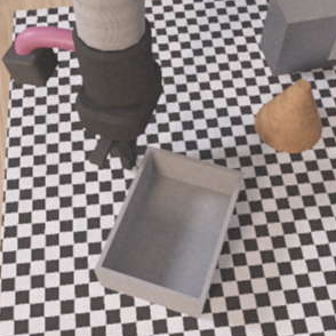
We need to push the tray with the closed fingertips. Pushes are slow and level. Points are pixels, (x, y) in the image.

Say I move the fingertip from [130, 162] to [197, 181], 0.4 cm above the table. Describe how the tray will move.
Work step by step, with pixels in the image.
In the image, it goes mostly right.
The center of mass is at [173, 231]. Projected to the push's height, it's at [173, 236].
The push's line passes above the center of mass.
Pushing right, above the center of mass, turns it clockwise.
Answer: It slides, and turns clockwise by about 30° (seen from above).
